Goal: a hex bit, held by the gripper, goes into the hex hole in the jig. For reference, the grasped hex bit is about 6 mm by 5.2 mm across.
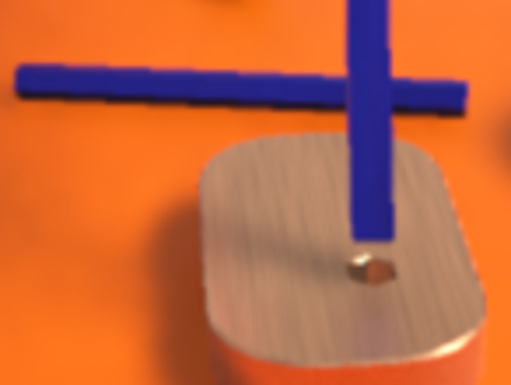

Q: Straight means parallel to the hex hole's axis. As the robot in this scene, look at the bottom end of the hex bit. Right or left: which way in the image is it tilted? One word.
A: right

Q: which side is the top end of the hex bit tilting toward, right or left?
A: left

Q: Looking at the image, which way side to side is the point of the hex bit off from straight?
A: Right

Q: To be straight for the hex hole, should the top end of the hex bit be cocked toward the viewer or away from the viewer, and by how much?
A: Toward the viewer, 28°
